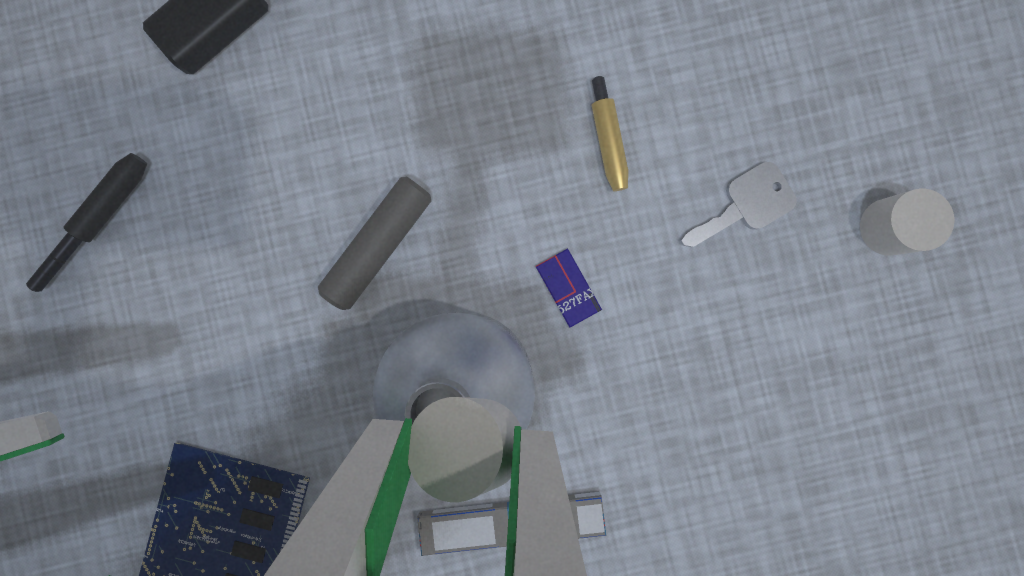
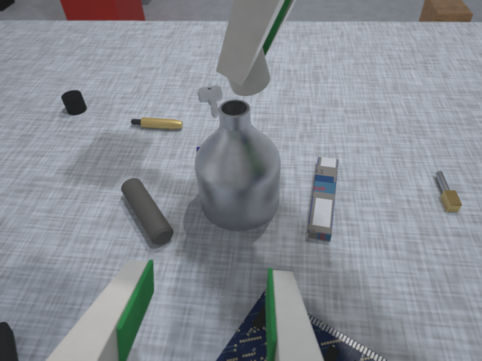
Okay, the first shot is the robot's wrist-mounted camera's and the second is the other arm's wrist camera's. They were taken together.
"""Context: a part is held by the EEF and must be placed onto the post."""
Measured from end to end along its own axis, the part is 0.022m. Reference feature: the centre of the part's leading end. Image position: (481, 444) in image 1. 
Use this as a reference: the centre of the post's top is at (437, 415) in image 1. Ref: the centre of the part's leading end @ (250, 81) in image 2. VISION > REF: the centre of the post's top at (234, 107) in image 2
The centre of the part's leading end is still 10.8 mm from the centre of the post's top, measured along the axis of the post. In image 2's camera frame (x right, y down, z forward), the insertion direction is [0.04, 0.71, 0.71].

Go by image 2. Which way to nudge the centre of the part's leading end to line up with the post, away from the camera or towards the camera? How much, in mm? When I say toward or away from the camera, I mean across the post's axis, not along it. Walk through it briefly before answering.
Image 2: leading end at (250, 81), post at (234, 107)
Image 1: leading end at (481, 444), post at (437, 415)
Let g be the gap along the axis, d the offset away from image 2's camera, and s the offset to the right in image 2
s ≈ 10.5 mm
In image 2 it looks 14.7 mm out along the axis: 0.83 g + 0.56 d - 0.02 s = 14.7
In image 1 it looks -1.3 mm out along the axis: 0.22 g - 0.84 d + 0.5 s = -1.3
Solving: g = 10.8 mm, d = 10.6 mm
=> Towards, 10.6 mm
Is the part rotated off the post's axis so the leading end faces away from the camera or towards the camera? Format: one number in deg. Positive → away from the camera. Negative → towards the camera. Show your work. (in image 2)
If it were straight, the part would be seen about 60° from end-on
It's seen about 51° from end-on
Its back end leans 60 - 51 = 9° towards the camera, so its leading end points away from the camera
=> 9
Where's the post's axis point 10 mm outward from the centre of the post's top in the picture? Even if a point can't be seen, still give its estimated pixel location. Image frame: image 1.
(432, 421)
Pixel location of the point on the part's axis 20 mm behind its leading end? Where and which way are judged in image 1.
(456, 448)
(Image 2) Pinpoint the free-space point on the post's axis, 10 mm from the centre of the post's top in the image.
(233, 93)
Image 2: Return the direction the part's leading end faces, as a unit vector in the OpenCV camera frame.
[0.27, 0.55, 0.79]
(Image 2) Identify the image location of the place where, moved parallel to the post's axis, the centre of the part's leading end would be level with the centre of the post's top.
(251, 97)
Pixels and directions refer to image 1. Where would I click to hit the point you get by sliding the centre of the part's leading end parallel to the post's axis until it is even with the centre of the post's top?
(483, 435)
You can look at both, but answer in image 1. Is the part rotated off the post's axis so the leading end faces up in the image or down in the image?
Down
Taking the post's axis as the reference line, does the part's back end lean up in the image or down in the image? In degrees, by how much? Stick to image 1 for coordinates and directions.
Up, 9°
